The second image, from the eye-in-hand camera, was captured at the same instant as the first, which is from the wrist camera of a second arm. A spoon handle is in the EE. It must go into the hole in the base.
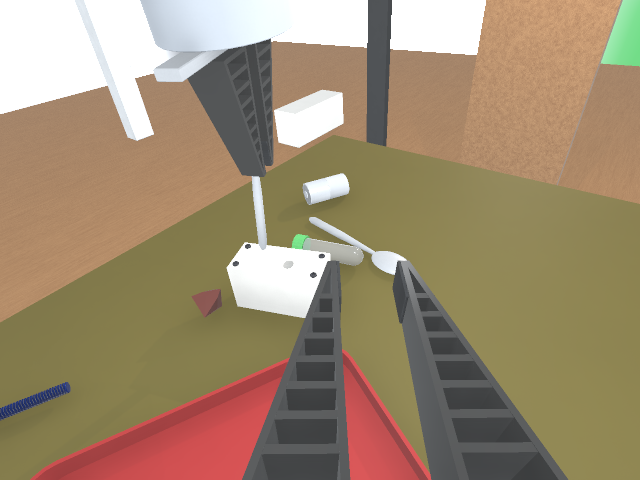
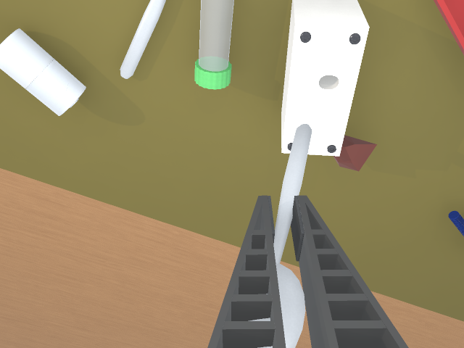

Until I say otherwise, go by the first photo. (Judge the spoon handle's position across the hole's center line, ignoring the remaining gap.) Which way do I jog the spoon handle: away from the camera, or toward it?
toward
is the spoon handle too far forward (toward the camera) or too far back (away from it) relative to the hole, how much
too far back, 20 mm
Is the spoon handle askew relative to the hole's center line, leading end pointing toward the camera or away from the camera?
Toward
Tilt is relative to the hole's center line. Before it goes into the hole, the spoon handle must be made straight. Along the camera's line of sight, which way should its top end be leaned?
Toward the camera
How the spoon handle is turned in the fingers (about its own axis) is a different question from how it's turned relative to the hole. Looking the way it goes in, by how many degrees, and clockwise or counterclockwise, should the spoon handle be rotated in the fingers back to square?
It should be rotated 15° clockwise back to square.
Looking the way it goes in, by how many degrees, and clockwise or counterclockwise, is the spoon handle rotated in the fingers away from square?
It's rotated 15° counterclockwise away from square.
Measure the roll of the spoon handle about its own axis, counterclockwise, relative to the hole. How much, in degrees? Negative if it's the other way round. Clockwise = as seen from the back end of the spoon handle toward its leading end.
15
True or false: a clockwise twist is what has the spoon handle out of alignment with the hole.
False
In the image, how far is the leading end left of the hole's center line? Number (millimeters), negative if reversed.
17
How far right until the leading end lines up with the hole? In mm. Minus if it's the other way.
17
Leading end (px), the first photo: (263, 248)
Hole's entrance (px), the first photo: (288, 264)
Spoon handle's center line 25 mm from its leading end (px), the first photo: (260, 220)
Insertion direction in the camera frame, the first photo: [0.07, 0.80, 0.60]
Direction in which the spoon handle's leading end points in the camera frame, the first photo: [0.03, 0.89, 0.46]
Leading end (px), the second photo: (304, 126)
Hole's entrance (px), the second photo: (328, 82)
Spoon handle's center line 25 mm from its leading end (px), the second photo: (298, 155)
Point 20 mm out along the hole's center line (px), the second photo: (332, 103)
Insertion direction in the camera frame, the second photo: [0.09, -0.66, 0.75]
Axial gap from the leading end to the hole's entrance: 5 mm
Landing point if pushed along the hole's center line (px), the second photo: (304, 121)
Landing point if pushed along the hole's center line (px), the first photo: (264, 253)
